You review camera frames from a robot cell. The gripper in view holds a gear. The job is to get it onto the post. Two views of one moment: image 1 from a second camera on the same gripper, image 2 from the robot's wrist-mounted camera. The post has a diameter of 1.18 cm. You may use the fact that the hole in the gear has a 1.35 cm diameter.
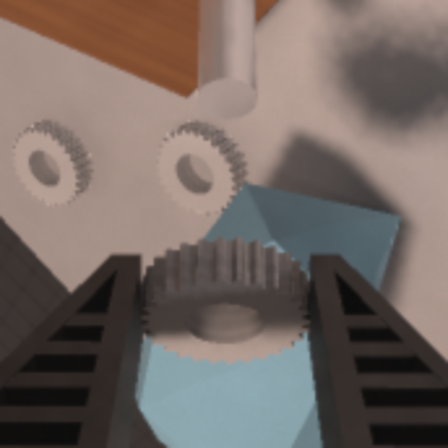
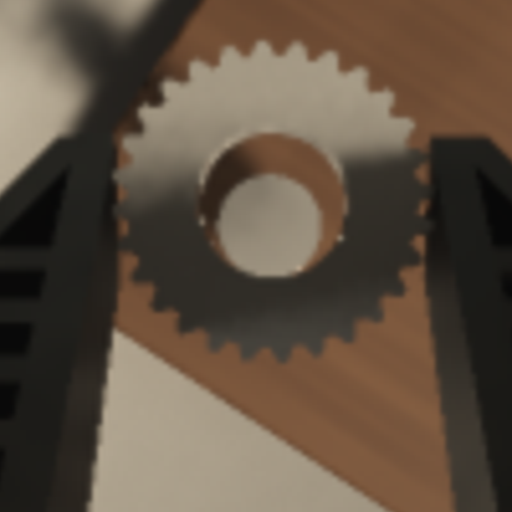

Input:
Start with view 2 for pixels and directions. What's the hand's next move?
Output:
It's lined up and straight, so slide it straight on.
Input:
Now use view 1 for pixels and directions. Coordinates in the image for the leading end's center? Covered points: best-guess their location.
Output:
(225, 283)
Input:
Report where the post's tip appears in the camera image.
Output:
(227, 99)
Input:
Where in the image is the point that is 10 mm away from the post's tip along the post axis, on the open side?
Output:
(227, 138)
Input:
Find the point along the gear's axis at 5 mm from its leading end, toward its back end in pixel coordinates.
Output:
(225, 308)
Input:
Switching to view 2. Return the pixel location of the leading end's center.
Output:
(272, 205)
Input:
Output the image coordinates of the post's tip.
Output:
(269, 226)
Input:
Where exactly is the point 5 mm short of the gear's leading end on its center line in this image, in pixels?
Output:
(272, 202)
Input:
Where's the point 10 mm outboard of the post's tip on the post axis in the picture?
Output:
(269, 222)
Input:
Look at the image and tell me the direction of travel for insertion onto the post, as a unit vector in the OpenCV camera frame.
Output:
[0.01, 0.10, 0.99]
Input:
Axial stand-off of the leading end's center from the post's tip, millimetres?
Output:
42 mm
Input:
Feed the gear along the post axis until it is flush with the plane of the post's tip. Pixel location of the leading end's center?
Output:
(272, 223)
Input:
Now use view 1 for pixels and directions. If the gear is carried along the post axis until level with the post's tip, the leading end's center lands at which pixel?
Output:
(225, 100)
